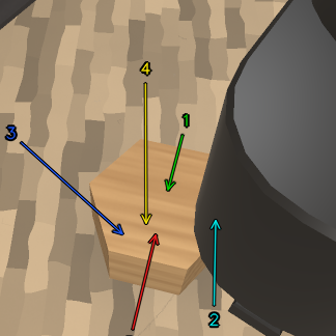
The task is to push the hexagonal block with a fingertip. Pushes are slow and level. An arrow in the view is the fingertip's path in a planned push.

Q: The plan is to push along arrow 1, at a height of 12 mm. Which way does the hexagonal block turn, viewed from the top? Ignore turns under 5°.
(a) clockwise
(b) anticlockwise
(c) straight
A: c
